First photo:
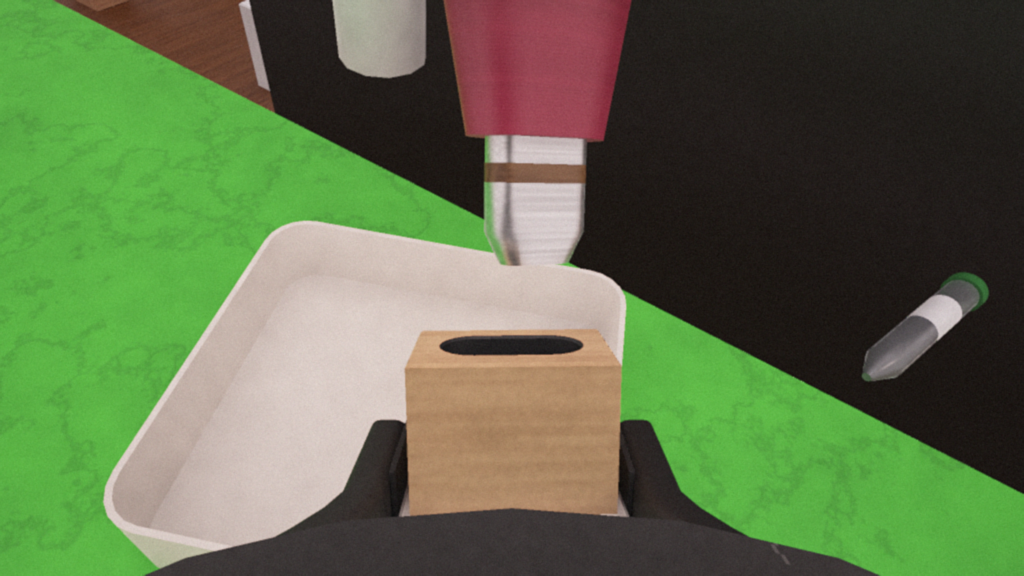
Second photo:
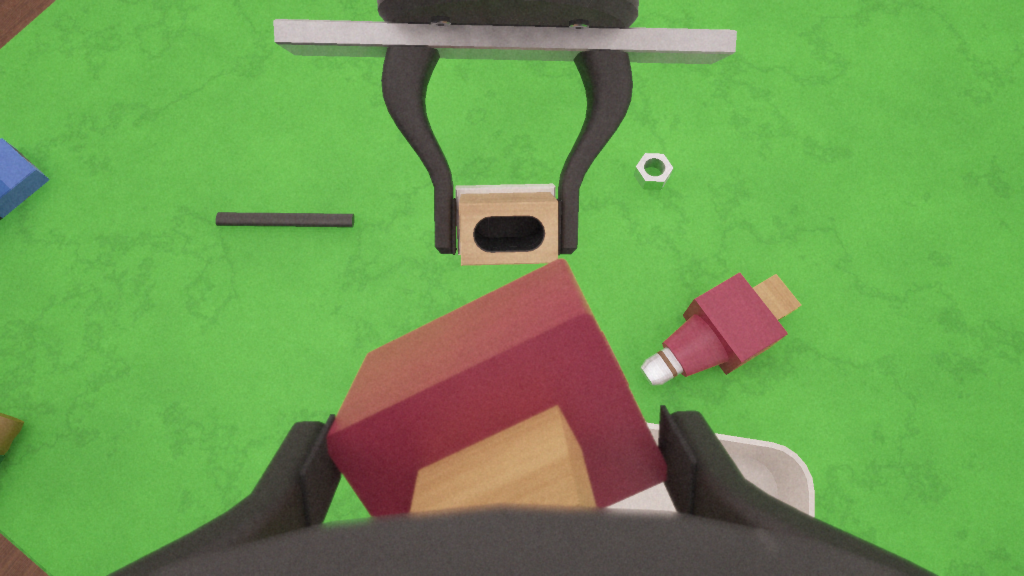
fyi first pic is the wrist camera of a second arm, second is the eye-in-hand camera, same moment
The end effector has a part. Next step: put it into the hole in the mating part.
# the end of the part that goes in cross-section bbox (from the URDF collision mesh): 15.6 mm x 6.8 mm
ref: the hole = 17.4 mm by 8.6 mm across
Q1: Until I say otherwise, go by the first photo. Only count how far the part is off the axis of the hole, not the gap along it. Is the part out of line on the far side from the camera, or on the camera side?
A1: On the far side from the camera, 15.2 mm.

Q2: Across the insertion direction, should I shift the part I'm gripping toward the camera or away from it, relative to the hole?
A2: I should shift it toward the camera.

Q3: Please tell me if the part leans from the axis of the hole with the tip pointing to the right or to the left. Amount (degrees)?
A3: 1.1° left

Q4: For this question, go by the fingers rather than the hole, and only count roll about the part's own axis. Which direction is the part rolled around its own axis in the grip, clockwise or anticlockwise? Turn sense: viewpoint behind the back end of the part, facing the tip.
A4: anticlockwise

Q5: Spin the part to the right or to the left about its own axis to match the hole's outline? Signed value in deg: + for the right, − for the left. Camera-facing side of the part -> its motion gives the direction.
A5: -26.0
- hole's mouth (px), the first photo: (511, 344)
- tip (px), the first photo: (534, 262)
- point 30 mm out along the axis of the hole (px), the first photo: (510, 96)
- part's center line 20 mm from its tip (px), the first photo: (537, 122)
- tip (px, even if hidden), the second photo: (496, 301)
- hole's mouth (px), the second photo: (509, 234)
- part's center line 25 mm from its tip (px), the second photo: (497, 338)
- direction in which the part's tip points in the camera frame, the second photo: [-0.03, -0.28, 0.96]
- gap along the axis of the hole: 8.2 mm
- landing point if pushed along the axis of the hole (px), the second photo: (495, 292)
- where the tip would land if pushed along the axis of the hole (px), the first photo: (533, 317)

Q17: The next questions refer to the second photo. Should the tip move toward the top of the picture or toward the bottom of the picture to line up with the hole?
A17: up

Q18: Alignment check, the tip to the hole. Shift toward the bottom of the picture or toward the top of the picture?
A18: up
